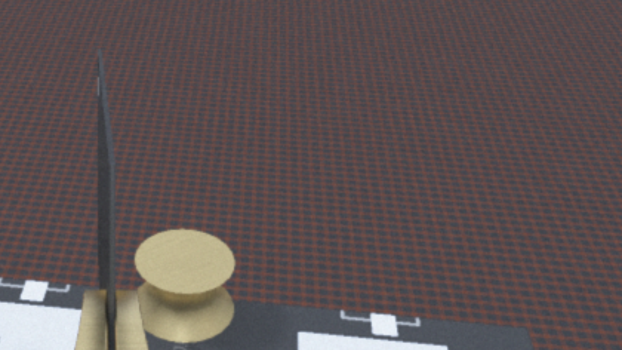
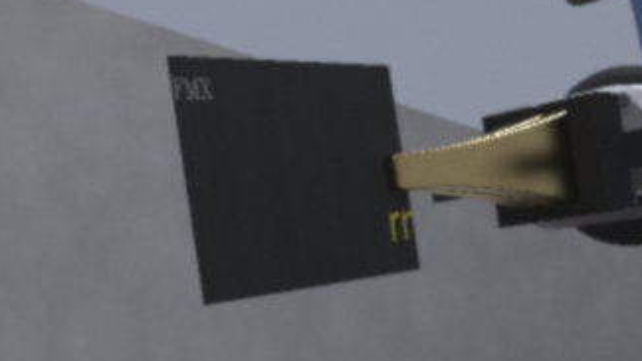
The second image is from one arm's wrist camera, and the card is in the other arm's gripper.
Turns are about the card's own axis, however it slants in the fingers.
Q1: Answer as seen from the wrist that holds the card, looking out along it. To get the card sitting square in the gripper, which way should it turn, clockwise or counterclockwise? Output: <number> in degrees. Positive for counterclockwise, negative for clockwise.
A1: 0
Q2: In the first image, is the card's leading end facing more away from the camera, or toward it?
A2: away
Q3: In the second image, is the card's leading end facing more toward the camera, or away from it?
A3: toward
